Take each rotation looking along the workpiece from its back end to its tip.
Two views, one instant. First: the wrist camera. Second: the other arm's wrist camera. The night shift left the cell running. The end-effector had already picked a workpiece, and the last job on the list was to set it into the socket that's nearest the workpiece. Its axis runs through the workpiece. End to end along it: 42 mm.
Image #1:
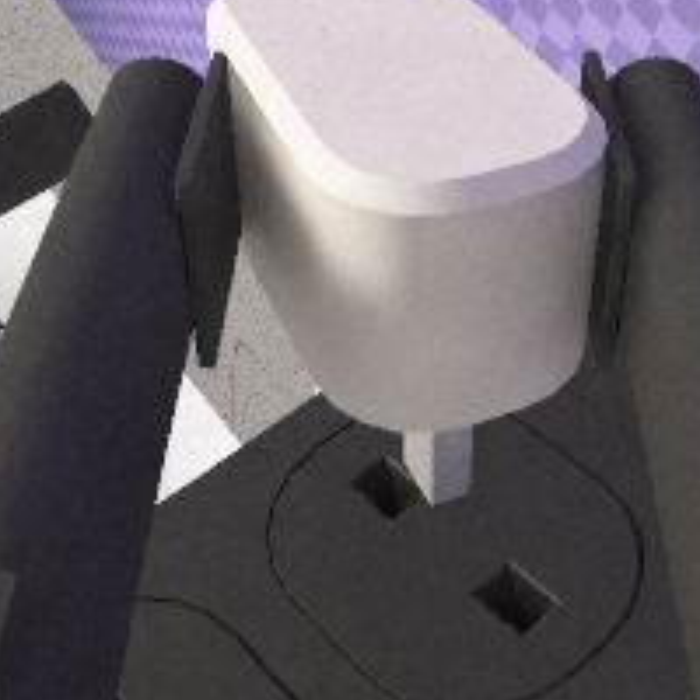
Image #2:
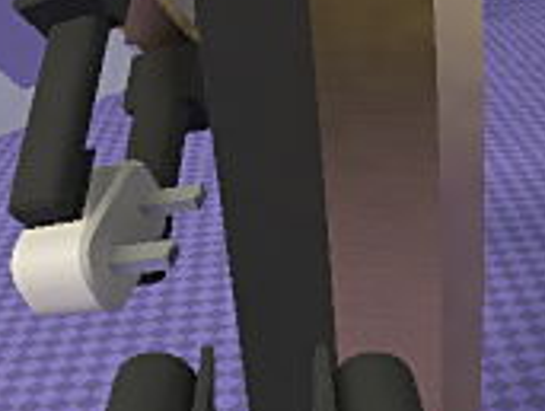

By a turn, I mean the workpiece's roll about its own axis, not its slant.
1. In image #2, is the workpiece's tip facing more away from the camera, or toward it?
Toward
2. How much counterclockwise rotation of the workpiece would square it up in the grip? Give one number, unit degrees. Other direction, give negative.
-24
